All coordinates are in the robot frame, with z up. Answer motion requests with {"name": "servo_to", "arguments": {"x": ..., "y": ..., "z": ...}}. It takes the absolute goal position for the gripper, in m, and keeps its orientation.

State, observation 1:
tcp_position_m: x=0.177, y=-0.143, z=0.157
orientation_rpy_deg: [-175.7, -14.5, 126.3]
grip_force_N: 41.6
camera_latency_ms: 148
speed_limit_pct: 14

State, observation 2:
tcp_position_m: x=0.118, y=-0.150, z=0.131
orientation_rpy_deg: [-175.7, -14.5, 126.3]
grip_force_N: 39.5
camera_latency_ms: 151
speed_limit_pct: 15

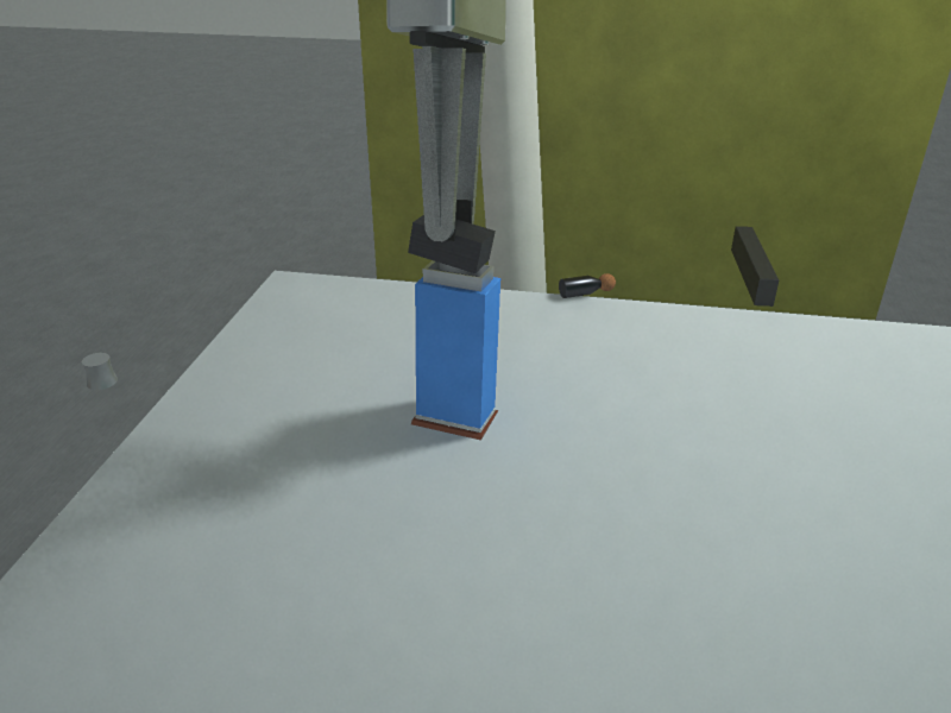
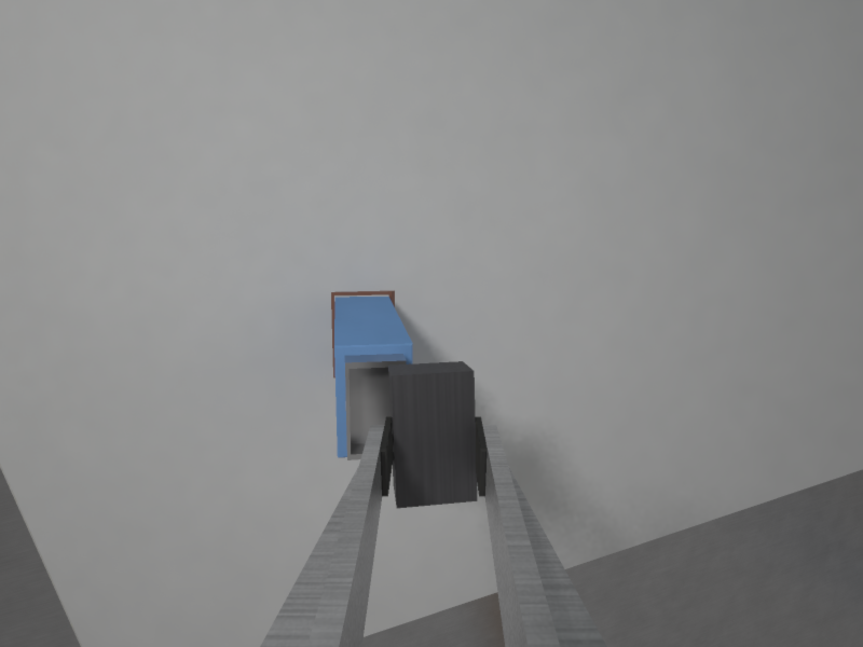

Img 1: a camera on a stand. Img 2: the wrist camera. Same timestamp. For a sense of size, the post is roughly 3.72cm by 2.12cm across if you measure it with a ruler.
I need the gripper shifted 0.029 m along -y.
{"name": "servo_to", "arguments": {"x": 0.118, "y": -0.179, "z": 0.131}}
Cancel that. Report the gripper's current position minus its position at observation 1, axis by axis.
x=-0.059, y=-0.007, z=-0.026
